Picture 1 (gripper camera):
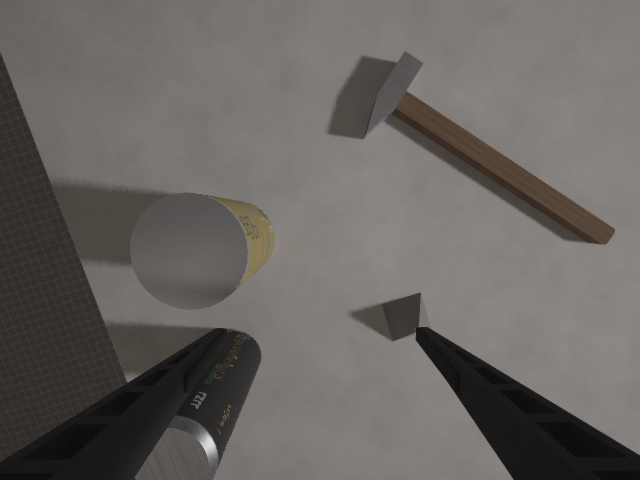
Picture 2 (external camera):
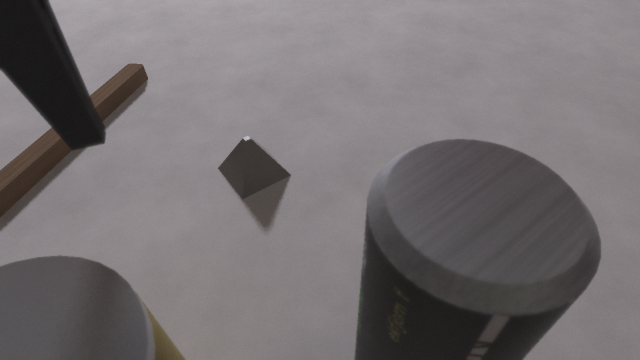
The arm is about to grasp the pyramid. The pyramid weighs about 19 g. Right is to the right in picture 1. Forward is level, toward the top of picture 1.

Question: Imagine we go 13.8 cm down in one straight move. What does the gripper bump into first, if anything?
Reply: The can
